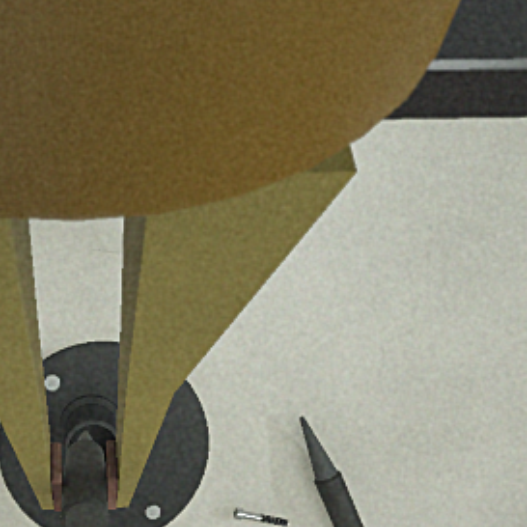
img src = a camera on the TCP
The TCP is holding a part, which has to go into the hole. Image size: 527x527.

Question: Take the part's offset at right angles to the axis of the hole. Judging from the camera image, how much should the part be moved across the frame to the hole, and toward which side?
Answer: 3 mm toward the right
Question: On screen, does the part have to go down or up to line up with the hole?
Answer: Down
